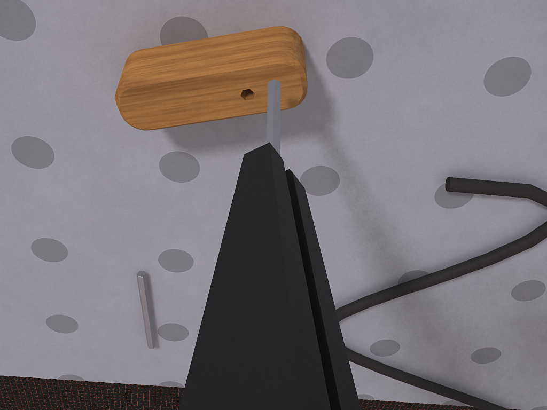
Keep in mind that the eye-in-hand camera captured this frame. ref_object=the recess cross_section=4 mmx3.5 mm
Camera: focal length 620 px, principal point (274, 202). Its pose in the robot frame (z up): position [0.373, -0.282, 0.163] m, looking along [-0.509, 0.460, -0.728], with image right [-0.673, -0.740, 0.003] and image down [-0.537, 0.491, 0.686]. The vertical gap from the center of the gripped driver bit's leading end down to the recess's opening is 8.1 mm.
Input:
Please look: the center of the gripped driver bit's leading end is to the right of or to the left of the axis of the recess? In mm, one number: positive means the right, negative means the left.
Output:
7.0
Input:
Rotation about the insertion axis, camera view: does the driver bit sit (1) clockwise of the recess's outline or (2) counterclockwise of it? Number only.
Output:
2
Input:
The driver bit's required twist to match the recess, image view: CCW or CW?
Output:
CW
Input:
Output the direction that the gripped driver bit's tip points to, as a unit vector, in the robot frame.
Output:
[0.05, -0.07, -1.00]
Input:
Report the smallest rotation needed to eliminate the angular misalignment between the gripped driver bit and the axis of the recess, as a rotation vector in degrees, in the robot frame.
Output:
[4, 3, 0]
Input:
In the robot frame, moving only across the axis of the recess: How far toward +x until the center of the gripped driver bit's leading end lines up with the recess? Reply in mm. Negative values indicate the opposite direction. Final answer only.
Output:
-1.3
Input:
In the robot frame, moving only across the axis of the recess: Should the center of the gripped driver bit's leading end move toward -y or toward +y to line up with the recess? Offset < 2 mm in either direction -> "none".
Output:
+y
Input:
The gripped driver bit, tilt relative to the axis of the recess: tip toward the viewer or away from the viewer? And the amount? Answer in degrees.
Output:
5 degrees toward
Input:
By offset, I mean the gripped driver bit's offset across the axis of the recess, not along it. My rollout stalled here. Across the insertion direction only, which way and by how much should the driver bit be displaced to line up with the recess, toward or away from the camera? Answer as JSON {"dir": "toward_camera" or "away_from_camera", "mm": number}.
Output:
{"dir": "away_from_camera", "mm": 8.6}
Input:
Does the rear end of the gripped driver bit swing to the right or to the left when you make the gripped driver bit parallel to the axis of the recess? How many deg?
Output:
1 degree right
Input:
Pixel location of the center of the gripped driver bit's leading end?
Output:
(274, 84)
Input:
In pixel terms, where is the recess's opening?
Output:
(247, 94)
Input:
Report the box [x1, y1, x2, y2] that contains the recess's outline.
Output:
[240, 89, 254, 100]
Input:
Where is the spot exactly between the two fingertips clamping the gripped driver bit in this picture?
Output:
(275, 167)
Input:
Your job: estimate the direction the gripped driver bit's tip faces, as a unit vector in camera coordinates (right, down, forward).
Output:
[0.01, -0.74, 0.67]
